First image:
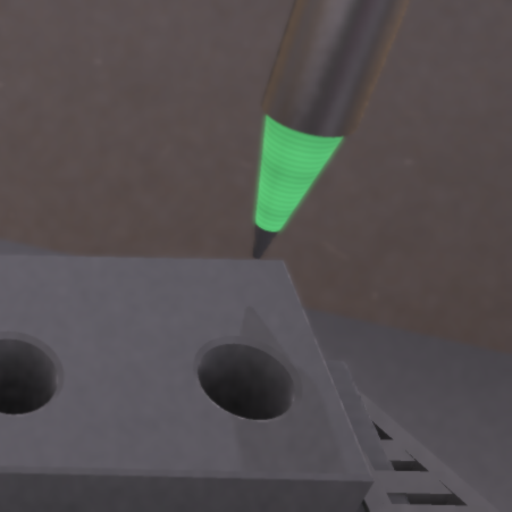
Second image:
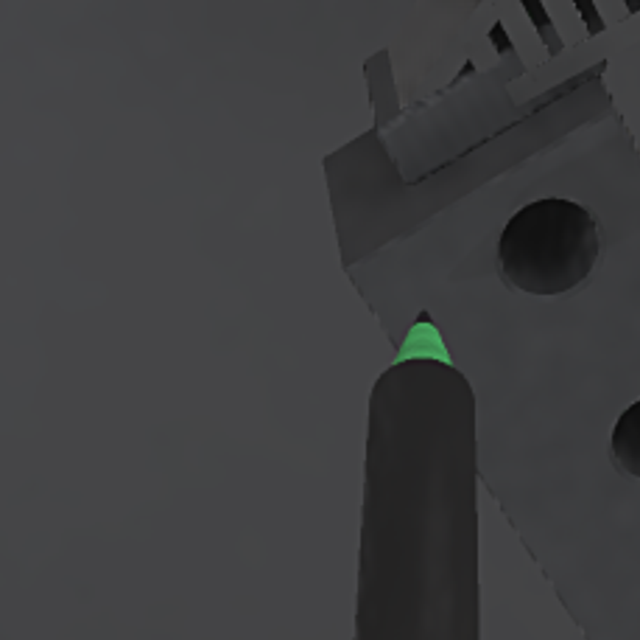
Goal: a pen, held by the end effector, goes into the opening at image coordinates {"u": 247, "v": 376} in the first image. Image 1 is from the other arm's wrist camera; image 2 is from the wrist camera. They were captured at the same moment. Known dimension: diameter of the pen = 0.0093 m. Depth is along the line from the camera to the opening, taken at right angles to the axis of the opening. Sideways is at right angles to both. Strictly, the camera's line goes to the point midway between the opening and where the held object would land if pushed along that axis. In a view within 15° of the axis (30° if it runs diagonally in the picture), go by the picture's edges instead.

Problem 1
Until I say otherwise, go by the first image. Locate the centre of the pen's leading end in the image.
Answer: (256, 256)
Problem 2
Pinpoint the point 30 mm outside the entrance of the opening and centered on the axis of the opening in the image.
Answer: (335, 144)
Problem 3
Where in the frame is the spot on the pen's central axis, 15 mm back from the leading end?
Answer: (298, 141)
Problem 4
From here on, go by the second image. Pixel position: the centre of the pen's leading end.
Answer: (423, 315)
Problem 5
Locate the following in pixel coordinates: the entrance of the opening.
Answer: (550, 250)
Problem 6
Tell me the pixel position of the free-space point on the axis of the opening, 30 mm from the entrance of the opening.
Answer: (605, 398)
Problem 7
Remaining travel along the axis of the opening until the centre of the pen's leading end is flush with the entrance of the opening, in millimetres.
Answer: 5 mm
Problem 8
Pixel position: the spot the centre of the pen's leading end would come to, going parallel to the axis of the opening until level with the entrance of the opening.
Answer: (418, 292)
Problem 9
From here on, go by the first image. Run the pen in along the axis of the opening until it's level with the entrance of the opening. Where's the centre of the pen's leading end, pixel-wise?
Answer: (246, 286)
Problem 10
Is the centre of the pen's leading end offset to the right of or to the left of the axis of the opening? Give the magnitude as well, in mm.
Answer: left, 3 mm
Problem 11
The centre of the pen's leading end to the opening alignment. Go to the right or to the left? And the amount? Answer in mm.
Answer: right, 3 mm
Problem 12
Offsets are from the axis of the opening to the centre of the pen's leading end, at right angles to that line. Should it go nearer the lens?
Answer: Yes
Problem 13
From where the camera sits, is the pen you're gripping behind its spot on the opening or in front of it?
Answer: Behind
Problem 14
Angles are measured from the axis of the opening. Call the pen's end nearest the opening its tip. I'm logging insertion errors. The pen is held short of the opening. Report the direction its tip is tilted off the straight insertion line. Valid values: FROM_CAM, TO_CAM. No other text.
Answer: TO_CAM
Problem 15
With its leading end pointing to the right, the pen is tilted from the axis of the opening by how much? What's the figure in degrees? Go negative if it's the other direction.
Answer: -1
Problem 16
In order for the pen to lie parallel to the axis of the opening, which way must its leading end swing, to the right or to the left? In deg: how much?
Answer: right, 1 degree
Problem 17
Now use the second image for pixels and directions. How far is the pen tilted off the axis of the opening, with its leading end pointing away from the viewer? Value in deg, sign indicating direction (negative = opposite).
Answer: +2
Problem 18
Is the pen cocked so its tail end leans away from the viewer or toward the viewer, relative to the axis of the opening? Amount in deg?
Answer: toward, 2 degrees
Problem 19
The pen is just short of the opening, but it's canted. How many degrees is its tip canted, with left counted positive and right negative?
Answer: -6°
